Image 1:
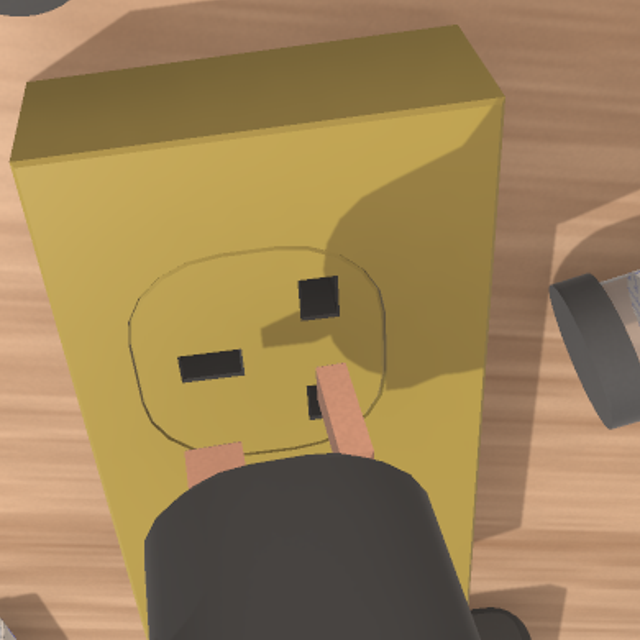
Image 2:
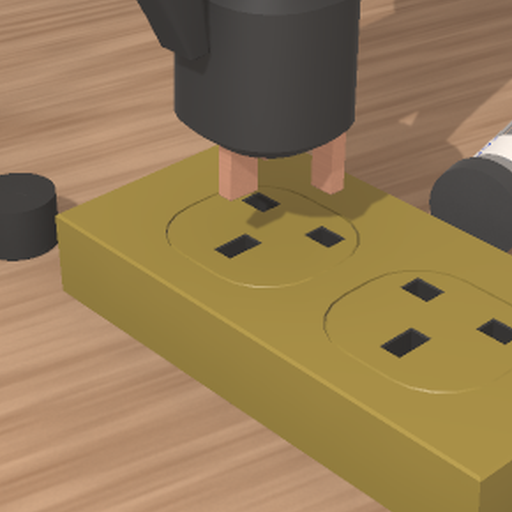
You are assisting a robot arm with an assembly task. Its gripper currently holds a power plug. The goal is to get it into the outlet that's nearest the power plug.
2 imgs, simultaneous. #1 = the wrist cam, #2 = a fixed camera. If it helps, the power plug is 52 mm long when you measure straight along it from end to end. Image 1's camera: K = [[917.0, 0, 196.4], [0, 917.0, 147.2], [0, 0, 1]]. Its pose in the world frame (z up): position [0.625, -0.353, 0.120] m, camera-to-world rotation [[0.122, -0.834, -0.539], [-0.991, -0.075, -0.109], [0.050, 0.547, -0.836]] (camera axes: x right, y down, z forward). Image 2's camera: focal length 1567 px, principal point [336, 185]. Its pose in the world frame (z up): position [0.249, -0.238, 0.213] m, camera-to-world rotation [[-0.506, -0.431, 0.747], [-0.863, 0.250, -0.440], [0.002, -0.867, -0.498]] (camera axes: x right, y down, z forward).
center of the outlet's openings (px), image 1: [260, 360]
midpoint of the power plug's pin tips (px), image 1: [267, 444]
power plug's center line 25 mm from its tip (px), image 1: [302, 617]
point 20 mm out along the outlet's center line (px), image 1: [276, 470]
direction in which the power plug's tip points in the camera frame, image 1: [-0.10, -0.54, 0.84]
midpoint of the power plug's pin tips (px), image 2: [263, 183]
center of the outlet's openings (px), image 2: [262, 233]
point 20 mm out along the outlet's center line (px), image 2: [260, 158]
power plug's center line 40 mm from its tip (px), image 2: [266, 18]
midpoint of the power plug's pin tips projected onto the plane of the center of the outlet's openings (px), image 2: [264, 237]
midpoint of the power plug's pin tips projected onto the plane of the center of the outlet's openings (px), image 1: [256, 367]

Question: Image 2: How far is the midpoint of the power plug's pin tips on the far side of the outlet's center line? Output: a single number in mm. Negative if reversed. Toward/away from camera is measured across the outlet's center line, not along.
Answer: -1.6

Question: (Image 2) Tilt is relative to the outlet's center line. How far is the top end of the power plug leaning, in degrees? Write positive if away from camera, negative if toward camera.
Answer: +2°

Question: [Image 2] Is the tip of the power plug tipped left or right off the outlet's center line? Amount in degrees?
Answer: left, 2°

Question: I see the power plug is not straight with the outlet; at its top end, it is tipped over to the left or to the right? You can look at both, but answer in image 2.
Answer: It is tipped to the right.
